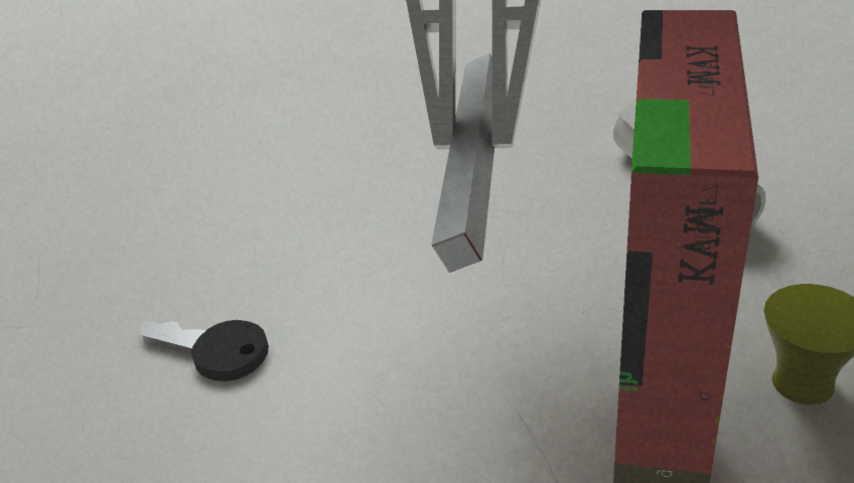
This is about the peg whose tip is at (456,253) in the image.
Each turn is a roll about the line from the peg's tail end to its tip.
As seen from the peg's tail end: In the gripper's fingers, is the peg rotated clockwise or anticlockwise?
Clockwise
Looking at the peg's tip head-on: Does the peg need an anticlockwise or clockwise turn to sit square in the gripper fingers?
Clockwise
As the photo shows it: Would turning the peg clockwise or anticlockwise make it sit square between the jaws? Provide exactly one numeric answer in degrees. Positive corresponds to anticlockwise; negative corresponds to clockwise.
-24
